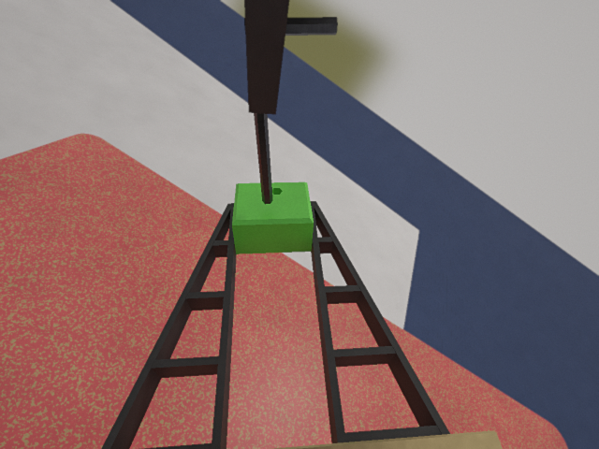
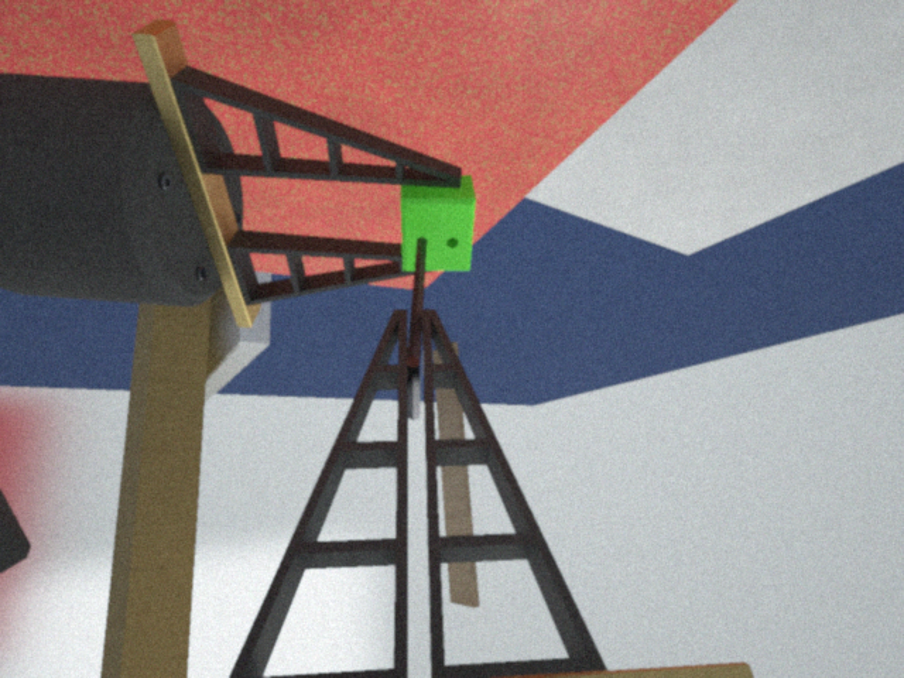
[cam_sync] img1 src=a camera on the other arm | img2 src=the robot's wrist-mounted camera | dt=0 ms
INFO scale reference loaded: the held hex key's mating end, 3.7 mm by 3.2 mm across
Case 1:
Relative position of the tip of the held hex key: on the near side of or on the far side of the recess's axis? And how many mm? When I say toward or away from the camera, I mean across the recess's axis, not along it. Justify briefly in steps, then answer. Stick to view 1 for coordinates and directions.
View 1: leading end at (267, 201), recess at (276, 191)
View 2: leading end at (421, 241), recess at (452, 243)
Let g be the gap along the axis, d the offset away from view 1's camera, and s the offset to the right in view 1
s ≈ -3.3 mm
In view 1 it looks -3.4 mm out along the axis: 0.79 g + 0.62 d + 0.01 s = -3.4
In view 2 it looks -9.5 mm across the axis (right is positive): 0.99 d - 0.14 s = -9.5
Solving: g = 3.6 mm, d = -10.1 mm
=> 10.1 mm to the near side
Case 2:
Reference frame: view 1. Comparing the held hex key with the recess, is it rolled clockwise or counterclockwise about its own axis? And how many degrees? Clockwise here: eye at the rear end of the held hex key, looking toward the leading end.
Can't tell exactly from this view: probably between 8° clockwise and 22° counterclockwise. I'd look again from closer, or from another side.
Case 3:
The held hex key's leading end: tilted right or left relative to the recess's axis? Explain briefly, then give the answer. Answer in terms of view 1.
Leading end at (267, 201)
30 mm back along its center line: (261, 122)
If it were straight, that would be at (264, 119)
The difference has a component of 3.0 px left
At about 3.59 px/mm, that's 3.0 / 3.59 = 0.8 mm
Its rear end leans asin(0.8 / 30) = 2° that way, so its leading end points right
=> right
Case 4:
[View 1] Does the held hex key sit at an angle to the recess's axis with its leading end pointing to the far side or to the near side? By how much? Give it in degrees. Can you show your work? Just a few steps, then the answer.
Leading end at (267, 201)
30 mm back along its center line: (261, 122)
If it were straight, that would be at (264, 119)
The difference has a component of 3.1 px to the near side
At about 1.67 px/mm, that's 3.1 / 1.67 = 1.9 mm
Its rear end leans asin(1.9 / 30) = 4° that way, so its leading end points to the far side
=> 4° to the far side
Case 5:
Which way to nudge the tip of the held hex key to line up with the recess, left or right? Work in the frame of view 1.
right
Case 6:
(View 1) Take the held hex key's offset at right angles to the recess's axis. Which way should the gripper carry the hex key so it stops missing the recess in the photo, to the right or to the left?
It should carry it to the right.
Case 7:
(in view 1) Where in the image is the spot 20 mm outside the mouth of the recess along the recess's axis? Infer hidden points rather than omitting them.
(275, 143)
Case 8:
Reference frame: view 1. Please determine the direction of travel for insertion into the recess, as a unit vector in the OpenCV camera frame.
[-0.03, 0.72, 0.69]
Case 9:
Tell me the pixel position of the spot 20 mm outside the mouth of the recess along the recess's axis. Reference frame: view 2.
(456, 282)
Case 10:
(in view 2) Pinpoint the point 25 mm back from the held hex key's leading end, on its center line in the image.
(418, 290)
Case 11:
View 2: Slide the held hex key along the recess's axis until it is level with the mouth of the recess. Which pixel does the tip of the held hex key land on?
(421, 234)
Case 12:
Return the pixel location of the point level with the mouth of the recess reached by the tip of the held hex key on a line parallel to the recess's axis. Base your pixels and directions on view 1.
(267, 209)
